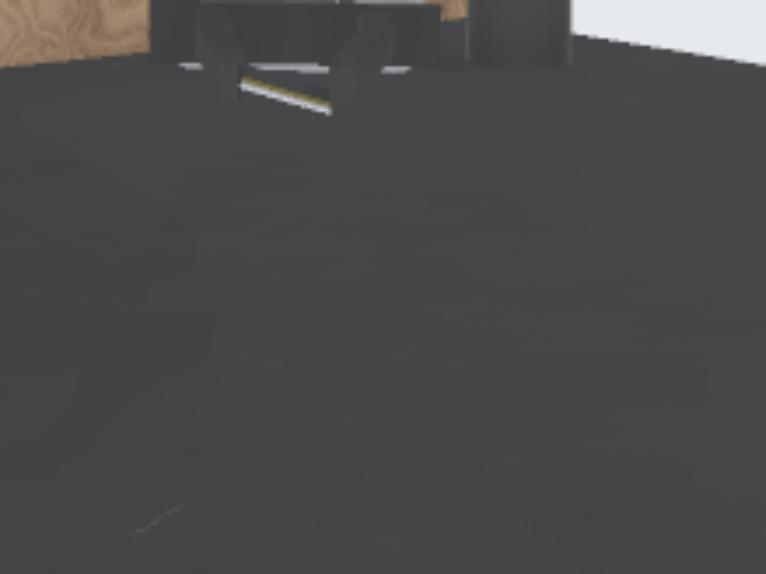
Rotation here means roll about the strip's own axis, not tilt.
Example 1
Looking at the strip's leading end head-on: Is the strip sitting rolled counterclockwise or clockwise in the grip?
Clockwise

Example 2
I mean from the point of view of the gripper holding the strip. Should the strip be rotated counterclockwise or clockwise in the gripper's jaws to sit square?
Clockwise

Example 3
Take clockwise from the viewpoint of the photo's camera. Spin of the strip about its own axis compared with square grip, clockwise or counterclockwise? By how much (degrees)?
15° clockwise
